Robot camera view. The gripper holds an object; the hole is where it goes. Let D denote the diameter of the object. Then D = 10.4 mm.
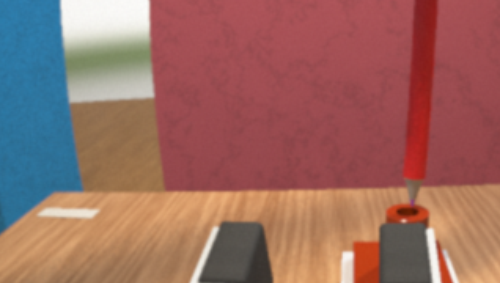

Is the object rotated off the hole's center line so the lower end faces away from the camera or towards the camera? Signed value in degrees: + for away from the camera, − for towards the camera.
-3
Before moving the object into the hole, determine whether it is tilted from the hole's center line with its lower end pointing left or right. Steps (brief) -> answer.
Lower end at (412, 205)
50 mm back along its center line: (420, 97)
If it were straight, that would be at (415, 98)
The difference has a component of 5.0 px right
At about 2.3 px/mm, that's 5.0 / 2.3 = 2.2 mm
Its rear end leans asin(2.2 / 50) = 3° that way, so its lower end points left
So: left
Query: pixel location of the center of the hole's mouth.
(407, 211)
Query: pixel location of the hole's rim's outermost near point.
(407, 216)
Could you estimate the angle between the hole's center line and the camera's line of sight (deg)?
66°
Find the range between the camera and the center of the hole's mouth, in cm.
22.0 cm
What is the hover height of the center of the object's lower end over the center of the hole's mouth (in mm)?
2.5 mm
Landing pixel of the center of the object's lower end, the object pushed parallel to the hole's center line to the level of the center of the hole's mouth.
(411, 210)
